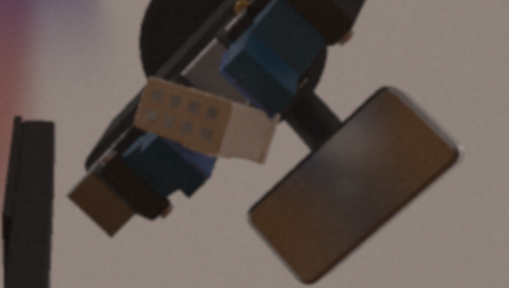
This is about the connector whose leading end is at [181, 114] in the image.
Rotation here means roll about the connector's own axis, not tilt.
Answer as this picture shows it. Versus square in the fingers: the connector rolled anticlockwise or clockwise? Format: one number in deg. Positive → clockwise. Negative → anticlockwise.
-29.3
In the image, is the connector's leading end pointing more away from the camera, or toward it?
Toward
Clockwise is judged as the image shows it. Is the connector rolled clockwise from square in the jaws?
No
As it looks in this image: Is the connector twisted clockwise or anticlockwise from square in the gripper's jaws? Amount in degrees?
Anticlockwise, 29.3°
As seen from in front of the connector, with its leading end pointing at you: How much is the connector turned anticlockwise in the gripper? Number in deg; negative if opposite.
29.3
